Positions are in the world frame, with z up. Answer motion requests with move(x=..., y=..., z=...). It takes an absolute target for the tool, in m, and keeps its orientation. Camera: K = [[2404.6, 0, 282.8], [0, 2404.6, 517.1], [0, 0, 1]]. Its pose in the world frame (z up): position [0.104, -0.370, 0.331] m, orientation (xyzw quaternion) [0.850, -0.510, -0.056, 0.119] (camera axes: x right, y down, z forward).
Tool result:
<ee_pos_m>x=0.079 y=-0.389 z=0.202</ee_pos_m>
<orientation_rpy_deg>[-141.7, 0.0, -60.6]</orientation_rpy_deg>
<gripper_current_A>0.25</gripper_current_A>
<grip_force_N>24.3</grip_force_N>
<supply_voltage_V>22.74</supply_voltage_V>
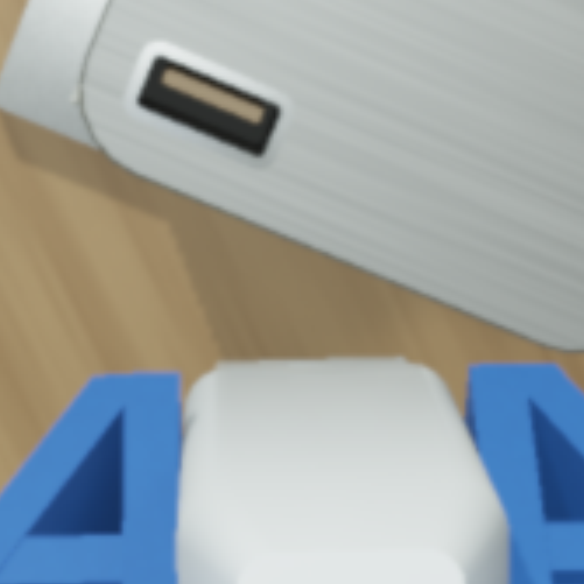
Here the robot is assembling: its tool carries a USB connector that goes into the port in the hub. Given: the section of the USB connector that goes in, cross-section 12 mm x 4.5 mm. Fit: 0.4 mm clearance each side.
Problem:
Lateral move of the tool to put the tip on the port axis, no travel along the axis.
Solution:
move(x=0.085, y=-0.378, z=0.202)

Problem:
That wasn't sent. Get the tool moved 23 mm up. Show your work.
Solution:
Now at x=0.079 y=-0.389 z=0.202
Move by x=0.000 y=0.000 z=0.023
x: 0.079 + 0.000 = 0.079
y: -0.389 + 0.000 = -0.389
z: 0.202 + 0.023 = 0.225
Answer: move(x=0.079, y=-0.389, z=0.225)
